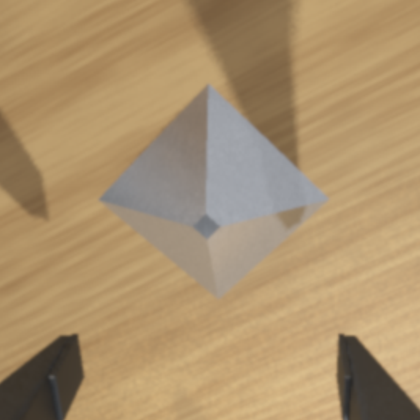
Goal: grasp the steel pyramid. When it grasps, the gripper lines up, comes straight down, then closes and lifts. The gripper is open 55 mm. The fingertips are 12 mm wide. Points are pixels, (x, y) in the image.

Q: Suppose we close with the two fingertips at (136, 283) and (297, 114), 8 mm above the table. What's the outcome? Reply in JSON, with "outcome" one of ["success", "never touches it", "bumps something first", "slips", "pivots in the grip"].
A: {"outcome": "slips"}
